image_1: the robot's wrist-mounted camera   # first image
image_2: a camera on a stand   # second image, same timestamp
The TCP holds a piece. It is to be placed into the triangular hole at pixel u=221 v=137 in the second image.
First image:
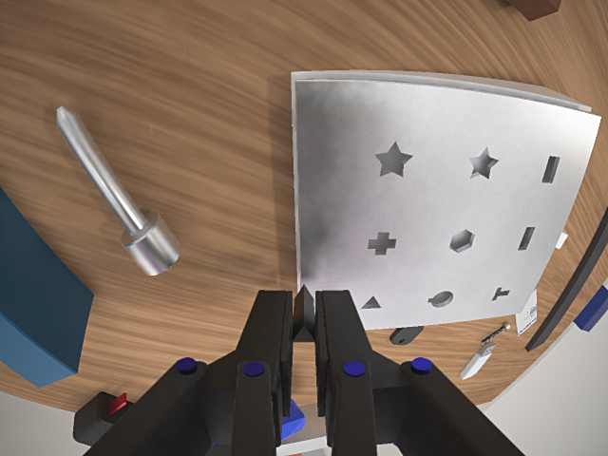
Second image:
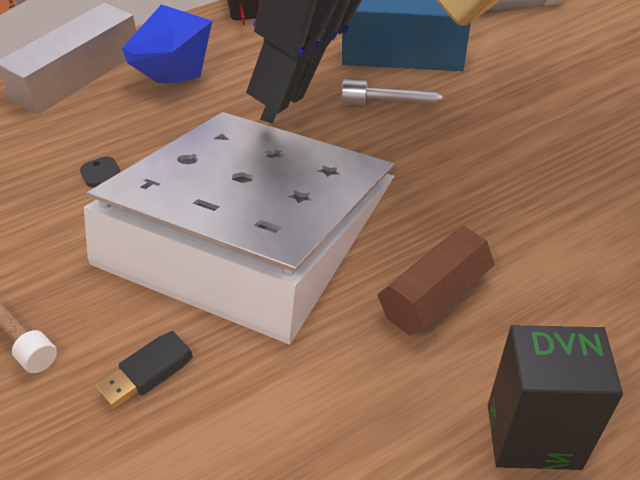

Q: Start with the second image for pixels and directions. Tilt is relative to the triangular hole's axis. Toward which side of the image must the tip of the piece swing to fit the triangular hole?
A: Right

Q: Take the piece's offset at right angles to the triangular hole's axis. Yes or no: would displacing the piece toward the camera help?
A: Yes

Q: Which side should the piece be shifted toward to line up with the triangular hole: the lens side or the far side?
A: the lens side

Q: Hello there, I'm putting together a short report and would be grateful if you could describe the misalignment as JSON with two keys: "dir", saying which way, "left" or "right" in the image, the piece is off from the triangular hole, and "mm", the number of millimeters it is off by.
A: {"dir": "right", "mm": 23.9}

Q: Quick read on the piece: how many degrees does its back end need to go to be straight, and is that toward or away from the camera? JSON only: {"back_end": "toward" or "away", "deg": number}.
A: {"back_end": "away", "deg": 8}

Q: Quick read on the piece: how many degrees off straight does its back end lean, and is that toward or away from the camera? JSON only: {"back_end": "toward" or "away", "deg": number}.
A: {"back_end": "toward", "deg": 8}
